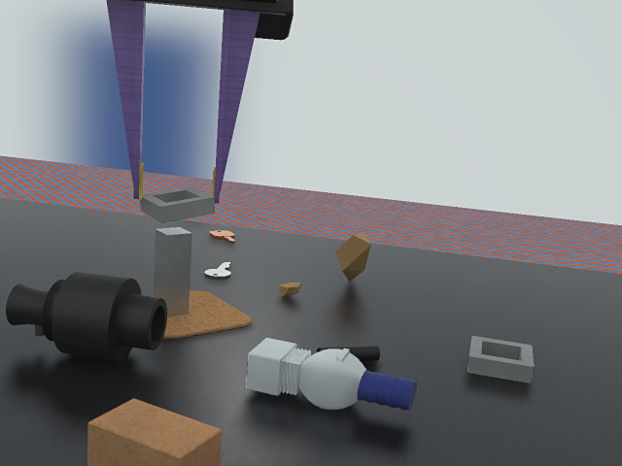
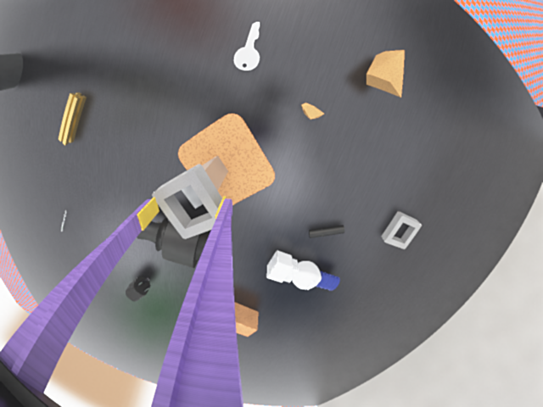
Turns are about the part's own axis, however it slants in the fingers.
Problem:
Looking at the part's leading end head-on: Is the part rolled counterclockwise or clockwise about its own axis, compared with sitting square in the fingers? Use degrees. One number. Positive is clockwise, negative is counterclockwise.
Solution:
26

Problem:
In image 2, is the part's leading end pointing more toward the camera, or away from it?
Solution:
away

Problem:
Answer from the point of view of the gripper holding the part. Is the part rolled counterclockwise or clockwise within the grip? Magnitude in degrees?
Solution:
26° counterclockwise
